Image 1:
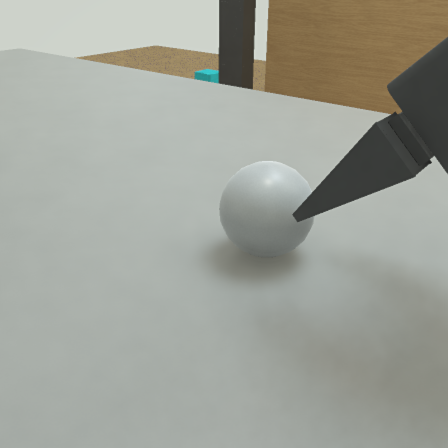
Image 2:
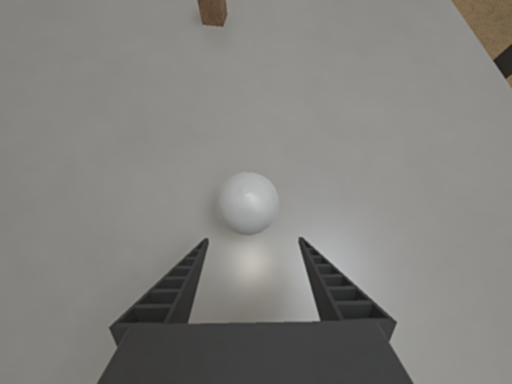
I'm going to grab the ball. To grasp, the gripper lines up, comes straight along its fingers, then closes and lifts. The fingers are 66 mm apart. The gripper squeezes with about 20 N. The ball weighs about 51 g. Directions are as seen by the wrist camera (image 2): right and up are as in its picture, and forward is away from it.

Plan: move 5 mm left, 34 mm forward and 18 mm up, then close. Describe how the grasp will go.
It's held firmly, and lifts cleanly.

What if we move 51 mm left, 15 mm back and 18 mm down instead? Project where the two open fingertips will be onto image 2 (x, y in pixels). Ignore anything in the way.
[126, 273] and [226, 271]

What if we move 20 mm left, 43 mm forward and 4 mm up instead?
[199, 225] and [268, 224]
